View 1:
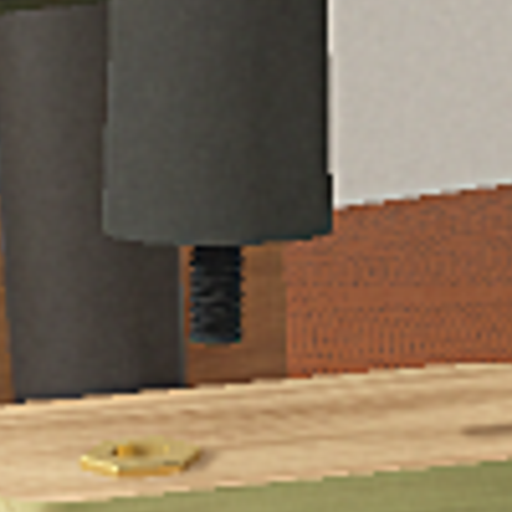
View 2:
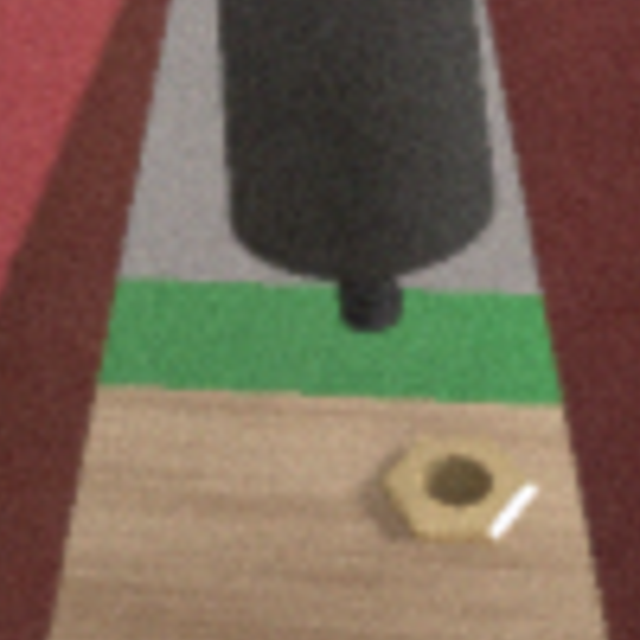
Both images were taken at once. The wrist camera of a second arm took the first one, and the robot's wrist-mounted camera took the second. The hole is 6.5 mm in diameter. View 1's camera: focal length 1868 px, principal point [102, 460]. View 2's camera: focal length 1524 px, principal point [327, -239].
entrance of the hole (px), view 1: [139, 450]
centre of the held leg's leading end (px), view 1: [216, 340]
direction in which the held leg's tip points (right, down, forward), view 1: [0.01, 0.97, 0.25]
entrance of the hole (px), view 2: [456, 480]
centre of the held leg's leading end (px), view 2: [371, 315]
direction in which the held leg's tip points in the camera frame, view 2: [0.08, 0.96, 0.26]
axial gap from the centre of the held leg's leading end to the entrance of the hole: 13 mm
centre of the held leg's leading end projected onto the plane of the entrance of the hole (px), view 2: [373, 434]
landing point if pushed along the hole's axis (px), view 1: [220, 456]
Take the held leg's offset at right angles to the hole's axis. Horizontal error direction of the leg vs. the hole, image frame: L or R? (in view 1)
R
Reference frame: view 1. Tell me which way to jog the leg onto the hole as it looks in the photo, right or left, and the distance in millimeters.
Left, 9 millimeters
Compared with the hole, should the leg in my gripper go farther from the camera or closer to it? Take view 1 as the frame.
It should go farther from the camera.
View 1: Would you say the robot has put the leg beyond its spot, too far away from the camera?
No
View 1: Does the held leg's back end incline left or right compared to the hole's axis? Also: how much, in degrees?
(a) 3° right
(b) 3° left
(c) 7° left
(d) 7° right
a
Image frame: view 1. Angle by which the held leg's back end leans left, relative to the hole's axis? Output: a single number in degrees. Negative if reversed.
-3
